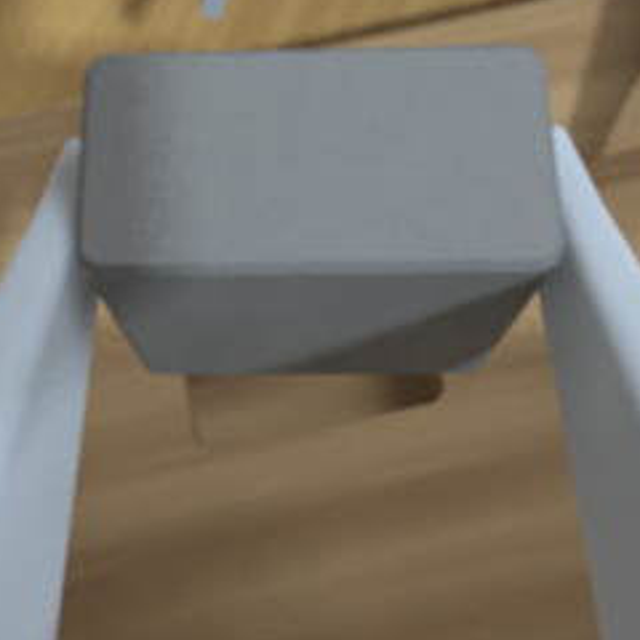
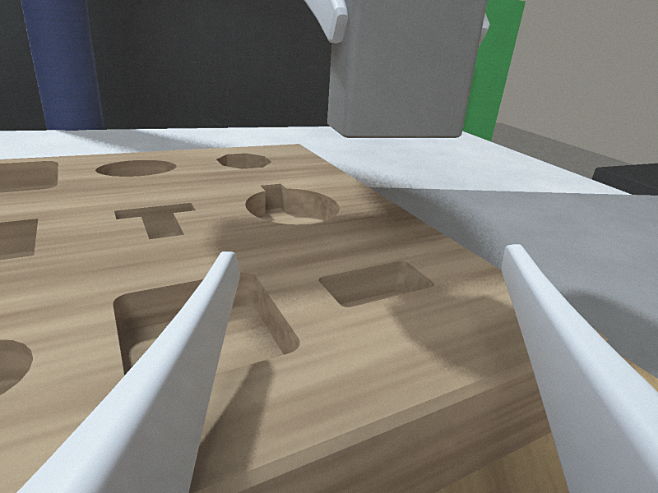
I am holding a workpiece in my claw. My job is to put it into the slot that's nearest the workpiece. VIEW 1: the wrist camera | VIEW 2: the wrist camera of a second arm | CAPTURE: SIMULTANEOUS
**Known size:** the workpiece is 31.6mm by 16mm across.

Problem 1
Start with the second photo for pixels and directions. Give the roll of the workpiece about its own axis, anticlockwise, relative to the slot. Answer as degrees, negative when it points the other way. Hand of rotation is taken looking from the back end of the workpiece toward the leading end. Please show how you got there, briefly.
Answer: Across its leading end, its midline runs from (336, 131) to (446, 131)
Matched to the slot, that would run from (341, 134) to (439, 128)
So it's rolled about 12° clockwise
Answer: -12
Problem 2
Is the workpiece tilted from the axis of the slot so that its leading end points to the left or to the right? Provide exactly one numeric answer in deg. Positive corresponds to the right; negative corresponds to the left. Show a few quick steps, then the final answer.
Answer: Leading end at (393, 131)
20 mm back along its center line: (403, 45)
If it were straight, that would be at (405, 45)
The difference has a component of 1.7 px to the left
At about 4.28 px/mm, that's 1.7 / 4.28 = 0.4 mm
Its back end leans asin(0.4 / 20) = 1° that way, so its leading end points to the right
Answer: +1
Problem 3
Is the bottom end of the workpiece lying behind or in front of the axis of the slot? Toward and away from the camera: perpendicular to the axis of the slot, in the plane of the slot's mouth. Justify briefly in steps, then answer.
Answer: The second photo: leading end at (393, 131), slot at (377, 281)
The first photo: leading end at (310, 289), slot at (307, 363)
Let g be the gap along the axis, d the offset away from the second photo's camera, and s the offset to the right in the second photo
s ≈ -1.6 mm
In the second photo it looks 38.6 mm out along the axis: 0.86 g + 0.51 d = 38.6
In the first photo it looks 6.7 mm out along the axis: 0.21 g - 0.88 d + 0.43 s = 6.7
Solving: g = 43.7 mm, d = 2.0 mm
Answer: behind
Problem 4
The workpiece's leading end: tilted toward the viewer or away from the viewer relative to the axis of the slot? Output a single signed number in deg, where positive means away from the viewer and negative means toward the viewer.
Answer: -1
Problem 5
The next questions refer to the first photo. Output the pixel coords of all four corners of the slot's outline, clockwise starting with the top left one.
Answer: (173, 327), (413, 275), (448, 400), (197, 455)
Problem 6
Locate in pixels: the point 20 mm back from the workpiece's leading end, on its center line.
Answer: (312, 224)
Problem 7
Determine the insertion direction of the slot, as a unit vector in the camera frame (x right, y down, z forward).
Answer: [0.08, 0.39, 0.92]
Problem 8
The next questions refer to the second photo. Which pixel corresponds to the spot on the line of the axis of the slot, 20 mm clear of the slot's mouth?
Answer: (386, 220)
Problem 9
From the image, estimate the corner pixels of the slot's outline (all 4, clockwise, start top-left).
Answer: (316, 278), (404, 259), (437, 285), (343, 308)
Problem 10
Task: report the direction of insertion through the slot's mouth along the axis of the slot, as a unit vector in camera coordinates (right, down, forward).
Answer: [-0.08, 0.88, 0.46]
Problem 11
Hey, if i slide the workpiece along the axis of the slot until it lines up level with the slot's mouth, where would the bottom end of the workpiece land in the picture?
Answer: (372, 277)
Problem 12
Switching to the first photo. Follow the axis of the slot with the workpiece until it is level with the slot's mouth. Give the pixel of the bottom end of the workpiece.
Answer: (312, 383)
